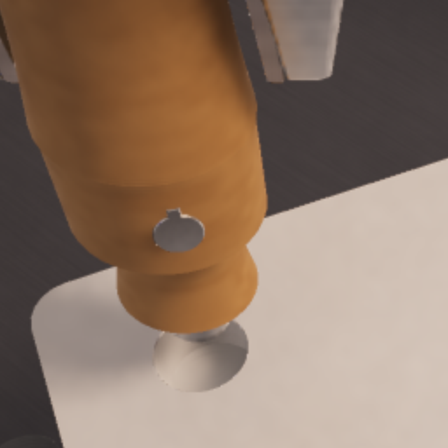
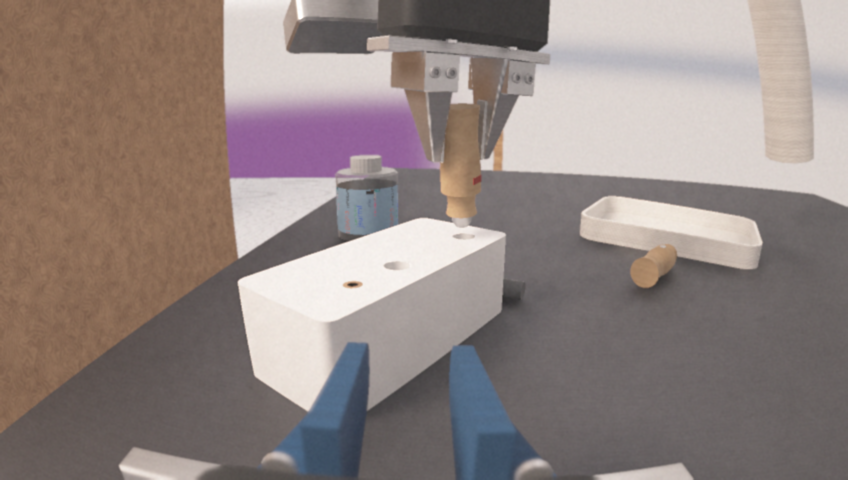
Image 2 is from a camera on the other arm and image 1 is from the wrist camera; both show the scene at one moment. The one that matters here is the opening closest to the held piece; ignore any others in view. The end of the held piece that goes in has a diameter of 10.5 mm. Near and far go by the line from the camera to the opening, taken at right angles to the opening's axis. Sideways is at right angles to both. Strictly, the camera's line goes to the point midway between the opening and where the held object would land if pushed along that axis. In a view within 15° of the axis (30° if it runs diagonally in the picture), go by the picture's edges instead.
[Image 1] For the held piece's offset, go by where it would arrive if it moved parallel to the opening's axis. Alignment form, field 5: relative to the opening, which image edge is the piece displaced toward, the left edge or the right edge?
Right edge
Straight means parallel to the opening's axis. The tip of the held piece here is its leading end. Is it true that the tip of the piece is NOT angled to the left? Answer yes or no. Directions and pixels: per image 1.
no
